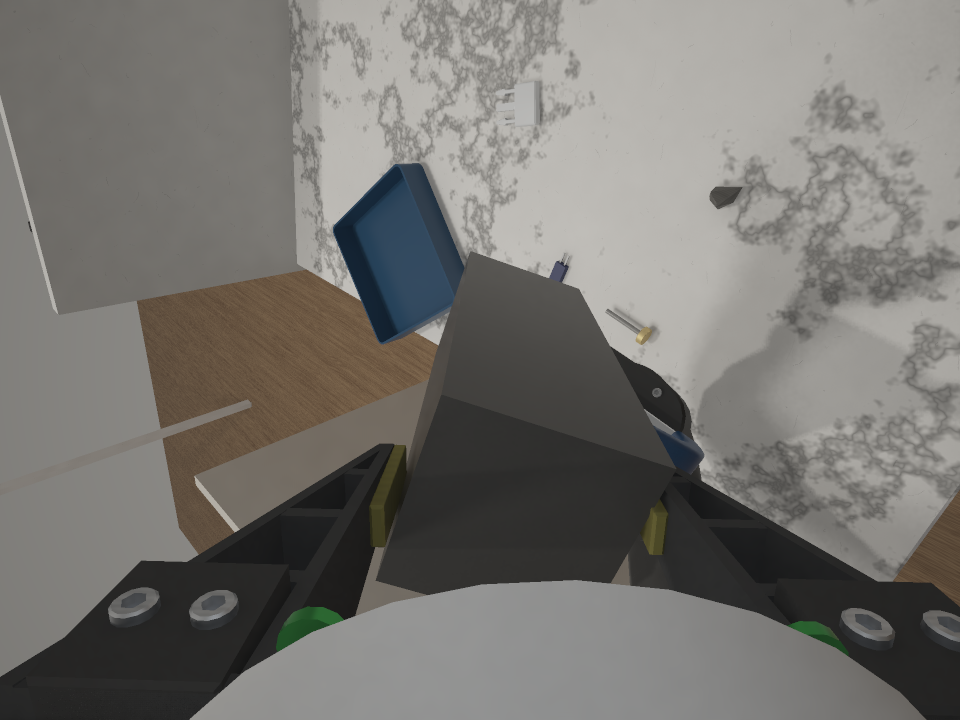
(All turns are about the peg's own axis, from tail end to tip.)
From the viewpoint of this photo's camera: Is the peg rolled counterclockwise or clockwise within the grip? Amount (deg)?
Clockwise, 18°
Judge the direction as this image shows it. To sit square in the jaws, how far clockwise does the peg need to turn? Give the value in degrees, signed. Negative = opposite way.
-18
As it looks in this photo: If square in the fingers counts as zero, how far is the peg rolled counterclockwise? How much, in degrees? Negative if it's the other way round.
-18
